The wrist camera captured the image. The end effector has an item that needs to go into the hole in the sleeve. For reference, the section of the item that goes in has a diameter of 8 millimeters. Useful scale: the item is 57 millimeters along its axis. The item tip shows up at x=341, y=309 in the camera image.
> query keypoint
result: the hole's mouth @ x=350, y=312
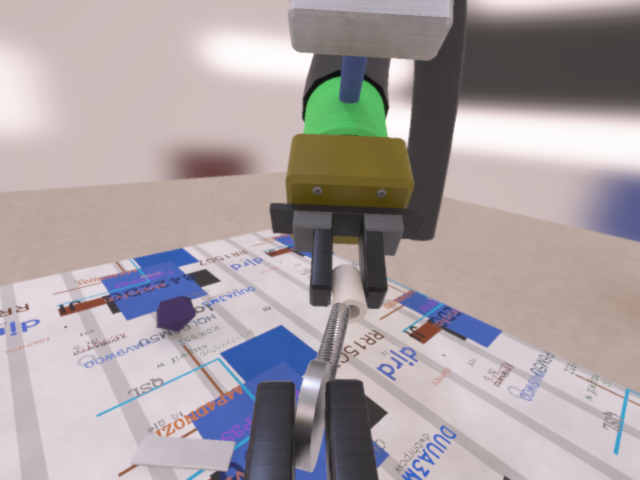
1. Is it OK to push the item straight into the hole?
No. Tilt the item's back end 15 degrees right and 4 degrees farther from the camera, pivoting on its tip. Shift the item 0.0039 m right and 0.0125 m farther from the camera. Then push it straight in.
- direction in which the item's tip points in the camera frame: [0.24, -0.48, 0.84]
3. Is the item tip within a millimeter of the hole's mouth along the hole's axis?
no
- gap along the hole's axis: 0.0107 m
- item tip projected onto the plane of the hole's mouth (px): x=339, y=292
